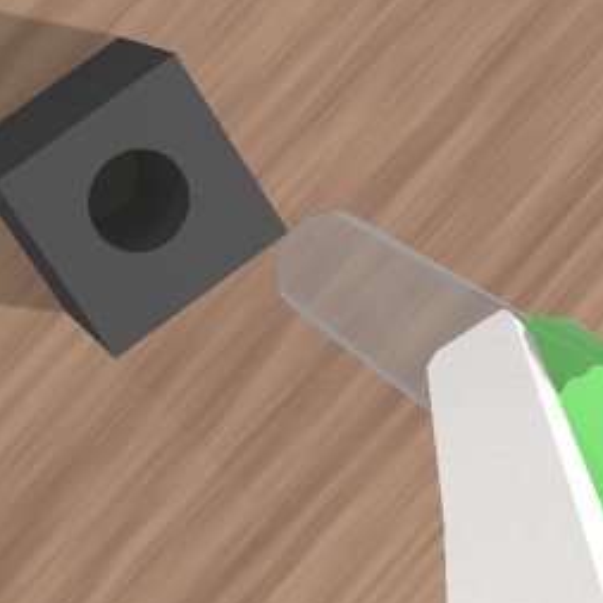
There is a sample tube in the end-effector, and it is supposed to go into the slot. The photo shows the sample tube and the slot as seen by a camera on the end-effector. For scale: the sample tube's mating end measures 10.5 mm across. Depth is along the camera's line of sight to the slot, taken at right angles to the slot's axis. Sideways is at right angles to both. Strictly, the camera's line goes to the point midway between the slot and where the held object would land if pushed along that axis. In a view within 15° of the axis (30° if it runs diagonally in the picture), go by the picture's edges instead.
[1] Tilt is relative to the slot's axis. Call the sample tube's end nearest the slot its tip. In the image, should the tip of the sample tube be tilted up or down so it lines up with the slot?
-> down

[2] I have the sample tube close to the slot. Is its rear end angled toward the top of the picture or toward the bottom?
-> Bottom

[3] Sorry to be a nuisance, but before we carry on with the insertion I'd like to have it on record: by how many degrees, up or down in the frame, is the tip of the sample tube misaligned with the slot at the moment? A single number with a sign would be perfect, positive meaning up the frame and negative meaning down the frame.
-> +3°

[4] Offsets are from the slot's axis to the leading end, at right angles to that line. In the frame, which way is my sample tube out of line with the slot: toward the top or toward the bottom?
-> top

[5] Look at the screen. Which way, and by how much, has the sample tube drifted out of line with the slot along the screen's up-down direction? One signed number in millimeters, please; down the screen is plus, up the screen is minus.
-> -3.8 mm

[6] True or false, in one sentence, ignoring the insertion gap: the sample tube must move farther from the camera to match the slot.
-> False, it must not move farther from the camera.

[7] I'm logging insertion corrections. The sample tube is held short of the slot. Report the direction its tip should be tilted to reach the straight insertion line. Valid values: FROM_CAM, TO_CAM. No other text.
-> FROM_CAM

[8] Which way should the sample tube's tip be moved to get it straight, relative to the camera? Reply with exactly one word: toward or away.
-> away
